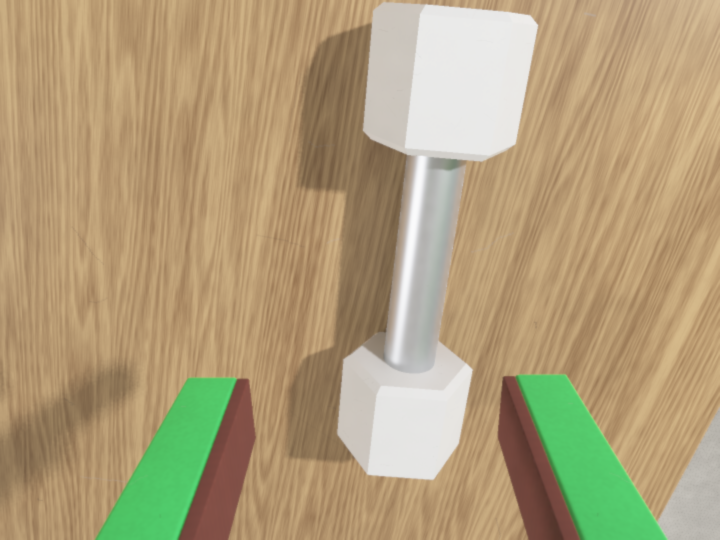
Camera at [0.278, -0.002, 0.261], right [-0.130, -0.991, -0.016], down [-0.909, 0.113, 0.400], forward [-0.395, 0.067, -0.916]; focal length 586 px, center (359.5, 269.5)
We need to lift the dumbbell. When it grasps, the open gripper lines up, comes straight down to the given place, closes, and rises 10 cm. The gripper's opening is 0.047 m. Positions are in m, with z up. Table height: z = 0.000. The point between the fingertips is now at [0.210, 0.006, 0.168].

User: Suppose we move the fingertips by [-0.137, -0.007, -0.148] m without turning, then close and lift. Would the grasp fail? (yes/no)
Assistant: yes

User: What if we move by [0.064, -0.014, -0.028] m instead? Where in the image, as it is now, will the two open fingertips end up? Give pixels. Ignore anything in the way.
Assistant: [284, 38] and [533, 32]

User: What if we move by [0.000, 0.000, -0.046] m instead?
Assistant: [284, 300] and [464, 298]

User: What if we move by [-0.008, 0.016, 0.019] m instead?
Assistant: [149, 521] and [427, 520]

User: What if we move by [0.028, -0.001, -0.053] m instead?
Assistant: [274, 189] and [458, 186]
